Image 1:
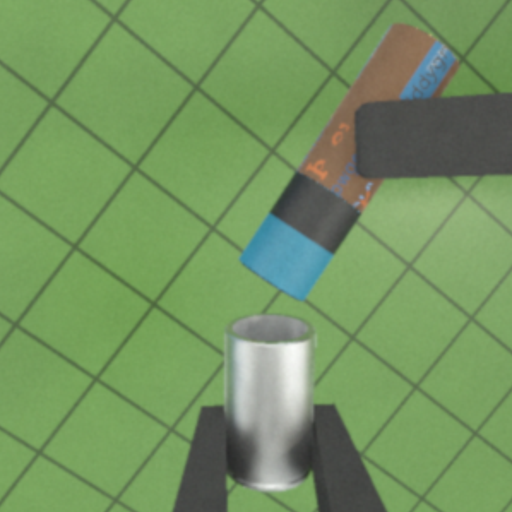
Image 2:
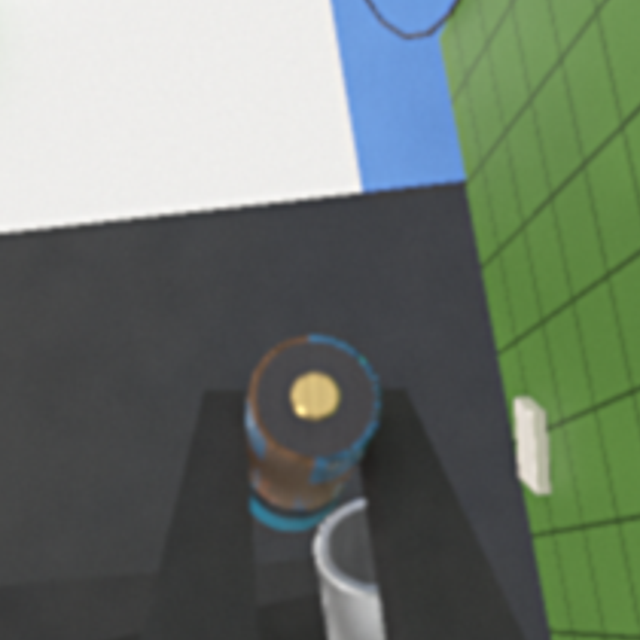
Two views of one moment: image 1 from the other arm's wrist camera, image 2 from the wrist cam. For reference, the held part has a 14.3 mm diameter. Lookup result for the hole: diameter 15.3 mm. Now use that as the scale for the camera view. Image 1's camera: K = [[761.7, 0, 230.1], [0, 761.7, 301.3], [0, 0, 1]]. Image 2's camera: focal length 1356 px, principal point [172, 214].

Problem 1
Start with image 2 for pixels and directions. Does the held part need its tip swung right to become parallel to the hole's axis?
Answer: yes
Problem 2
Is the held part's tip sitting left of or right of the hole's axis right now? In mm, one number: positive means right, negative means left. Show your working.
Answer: Tip at [290, 480], hole at [379, 543]
Gap along the axis ≈ 13.5 mm
Pushed straight in, it lands at [300, 543]
Its miss has a component of 77.6 px left
Scale that way ≈ 6.81 px/mm
Offset = 77.6 / 6.81 = 11.4 mm
So: -11.4
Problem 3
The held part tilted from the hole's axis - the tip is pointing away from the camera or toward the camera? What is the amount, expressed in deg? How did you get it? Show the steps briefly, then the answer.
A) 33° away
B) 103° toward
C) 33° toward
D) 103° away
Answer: If it were straight, the held part would be seen about 44° from end-on
It's seen about 11° from end-on
Its back end leans 44 - 11 = 33° toward the camera, so its tip points away from the camera
So: A
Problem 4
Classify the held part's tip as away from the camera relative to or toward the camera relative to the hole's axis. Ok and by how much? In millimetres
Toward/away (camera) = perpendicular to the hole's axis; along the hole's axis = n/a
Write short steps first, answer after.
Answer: Image 2: tip at [290, 480], hole at [379, 543]
Image 1: tip at [270, 281], hole at [270, 327]
Let g be the gap along the axis, d the offset away from image 2's camera, and s the offset to the right in image 2
s ≈ -11.4 mm
In image 2 it looks 9.7 mm out along the axis: 0.65 g + 0.76 d + 0.03 s = 9.7
In image 1 it looks 8.6 mm out along the axis: 0.94 g - 0.05 d + 0.35 s = 8.6
Solving: g = 13.5 mm, d = 1.7 mm
So: away, 1.7 mm
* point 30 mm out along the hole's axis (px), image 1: [272, 181]
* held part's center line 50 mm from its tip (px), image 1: [425, 45]
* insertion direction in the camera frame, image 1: [0.00, 0.95, 0.32]
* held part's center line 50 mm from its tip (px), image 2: [315, 398]
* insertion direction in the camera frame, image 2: [0.16, 0.81, 0.57]
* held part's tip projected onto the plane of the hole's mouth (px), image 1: [269, 348]
